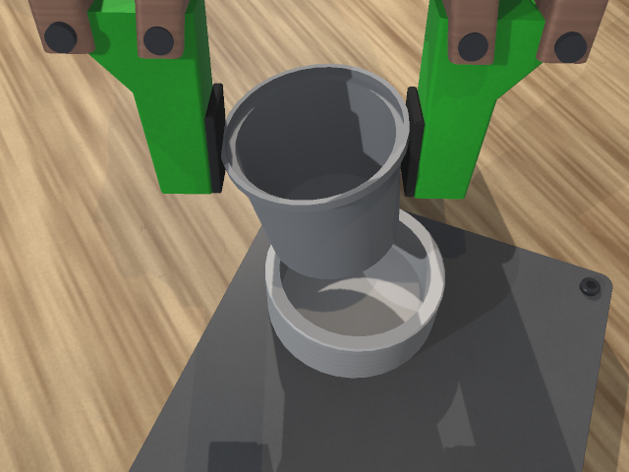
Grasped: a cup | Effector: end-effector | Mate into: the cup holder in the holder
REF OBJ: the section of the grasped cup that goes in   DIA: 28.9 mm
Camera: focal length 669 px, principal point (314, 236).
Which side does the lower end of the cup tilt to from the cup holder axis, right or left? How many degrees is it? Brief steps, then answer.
Lower end at (333, 223)
20 mm back along its center line: (320, 163)
If it were straight, that would be at (337, 164)
The difference has a component of 16.6 px left
At about 5.08 px/mm, that's 16.6 / 5.08 = 3.3 mm
Its rear end leans asin(3.3 / 20) = 9° that way, so its lower end points right
Final answer: 9° right
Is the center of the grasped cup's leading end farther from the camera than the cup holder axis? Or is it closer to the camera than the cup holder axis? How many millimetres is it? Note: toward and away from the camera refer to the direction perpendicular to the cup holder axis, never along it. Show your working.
Lower end at (333, 223), cup holder at (355, 267)
Gap along the axis ≈ 7.4 mm
Pushed straight in, it lands at (332, 241)
Its miss has a component of 23.5 px farther from the camera
Scale that way ≈ 3.7 px/mm
Offset = 23.5 / 3.7 = 6.4 mm
Final answer: 6.4 mm farther
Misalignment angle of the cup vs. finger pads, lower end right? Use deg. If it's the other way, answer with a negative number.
9
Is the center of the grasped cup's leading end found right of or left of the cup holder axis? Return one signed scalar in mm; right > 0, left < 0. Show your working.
Lower end at (333, 223), cup holder at (355, 267)
Gap along the axis ≈ 7.4 mm
Pushed straight in, it lands at (332, 241)
Its miss has a component of 25.2 px left
Scale that way ≈ 4.4 px/mm
Offset = 25.2 / 4.4 = 5.7 mm
Final answer: -5.7
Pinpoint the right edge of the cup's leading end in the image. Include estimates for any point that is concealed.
(398, 222)
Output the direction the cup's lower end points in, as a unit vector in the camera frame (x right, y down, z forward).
[0.15, 0.57, 0.81]
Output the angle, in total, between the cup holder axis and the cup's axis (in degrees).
9
